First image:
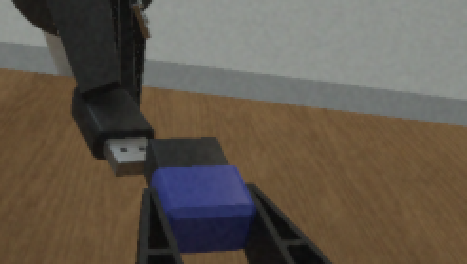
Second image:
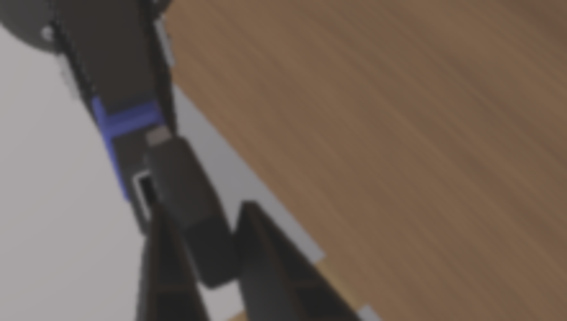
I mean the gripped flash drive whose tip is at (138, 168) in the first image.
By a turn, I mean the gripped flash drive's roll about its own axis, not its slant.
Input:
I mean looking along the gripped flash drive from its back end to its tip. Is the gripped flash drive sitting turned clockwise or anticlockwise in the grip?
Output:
anticlockwise
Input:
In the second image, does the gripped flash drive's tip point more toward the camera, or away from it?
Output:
away
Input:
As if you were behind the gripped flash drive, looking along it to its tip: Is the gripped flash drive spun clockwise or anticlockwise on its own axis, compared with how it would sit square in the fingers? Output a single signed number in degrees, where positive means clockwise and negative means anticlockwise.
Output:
-27
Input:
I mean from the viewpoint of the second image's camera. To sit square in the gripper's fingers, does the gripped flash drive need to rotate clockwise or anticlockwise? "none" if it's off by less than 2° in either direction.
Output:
clockwise
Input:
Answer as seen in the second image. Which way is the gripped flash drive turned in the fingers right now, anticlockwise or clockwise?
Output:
anticlockwise
